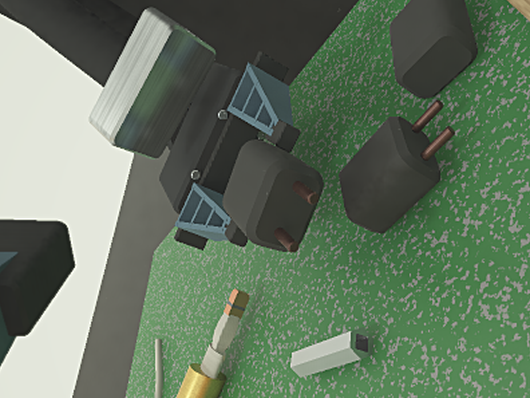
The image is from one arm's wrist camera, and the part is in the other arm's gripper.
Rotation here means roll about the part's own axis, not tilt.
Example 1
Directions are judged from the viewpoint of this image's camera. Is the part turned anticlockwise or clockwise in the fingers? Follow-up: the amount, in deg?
anticlockwise, 5°
